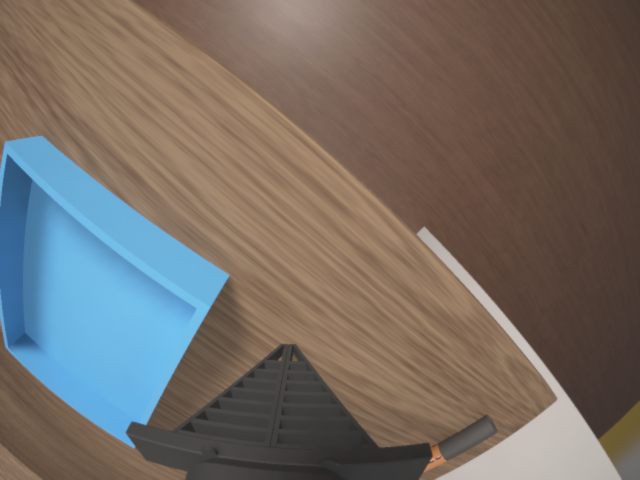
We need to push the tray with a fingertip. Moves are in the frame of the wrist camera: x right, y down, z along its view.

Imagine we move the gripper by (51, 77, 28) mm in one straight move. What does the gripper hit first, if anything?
Nothing
